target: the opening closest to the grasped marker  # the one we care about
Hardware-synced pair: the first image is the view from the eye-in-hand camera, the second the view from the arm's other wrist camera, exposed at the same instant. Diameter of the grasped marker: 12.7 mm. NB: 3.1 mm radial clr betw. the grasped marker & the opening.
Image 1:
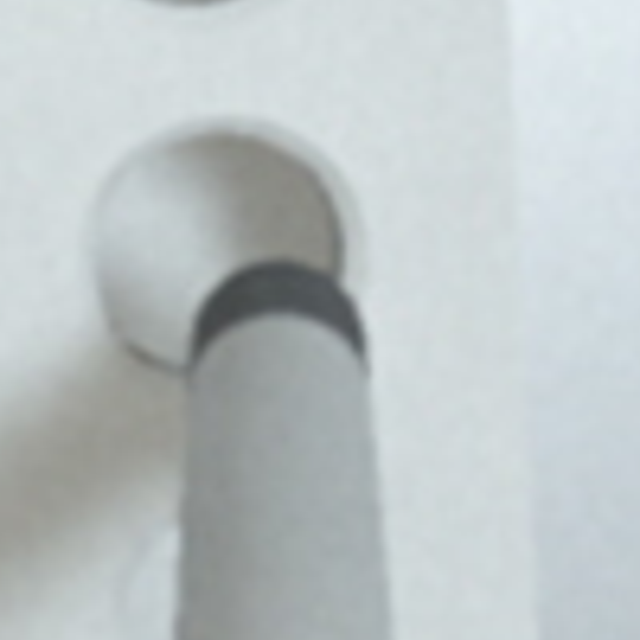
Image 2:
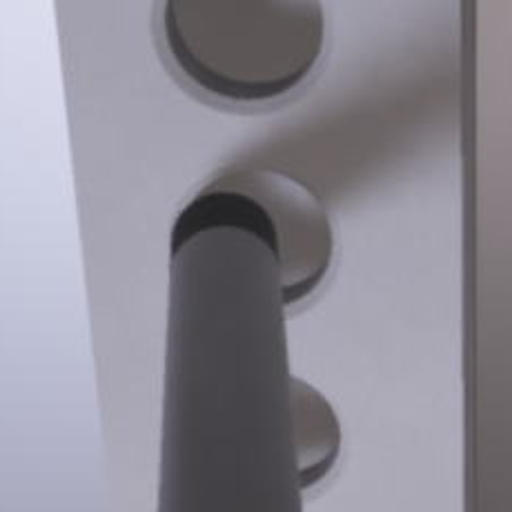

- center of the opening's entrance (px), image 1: [223, 264]
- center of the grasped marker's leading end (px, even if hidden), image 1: [278, 340]
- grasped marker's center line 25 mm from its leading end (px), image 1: [280, 468]
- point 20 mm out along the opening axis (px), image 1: [272, 324]
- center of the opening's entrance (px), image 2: [255, 245]
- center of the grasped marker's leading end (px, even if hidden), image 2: [224, 240]
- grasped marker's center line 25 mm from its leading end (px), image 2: [225, 317]
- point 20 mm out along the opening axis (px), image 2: [229, 319]
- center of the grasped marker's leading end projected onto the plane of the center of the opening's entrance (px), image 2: [234, 213]
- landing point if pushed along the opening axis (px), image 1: [259, 317]
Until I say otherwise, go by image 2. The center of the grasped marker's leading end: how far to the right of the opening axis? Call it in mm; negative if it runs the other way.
-3.8
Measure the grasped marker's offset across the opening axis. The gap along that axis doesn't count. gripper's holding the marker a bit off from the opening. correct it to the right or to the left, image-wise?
to the right
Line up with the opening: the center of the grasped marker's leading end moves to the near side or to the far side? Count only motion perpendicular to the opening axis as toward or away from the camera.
far side
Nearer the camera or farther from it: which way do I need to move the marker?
Farther from it.
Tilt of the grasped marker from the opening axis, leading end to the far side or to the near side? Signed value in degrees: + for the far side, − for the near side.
9
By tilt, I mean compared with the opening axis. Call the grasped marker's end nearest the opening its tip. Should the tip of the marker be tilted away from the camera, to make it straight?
No
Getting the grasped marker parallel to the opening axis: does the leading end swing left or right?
right
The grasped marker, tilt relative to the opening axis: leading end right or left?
left
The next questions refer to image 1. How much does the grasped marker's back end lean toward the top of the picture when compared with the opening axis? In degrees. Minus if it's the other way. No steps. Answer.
-6
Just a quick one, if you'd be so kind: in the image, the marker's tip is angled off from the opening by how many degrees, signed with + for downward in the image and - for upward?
-6°
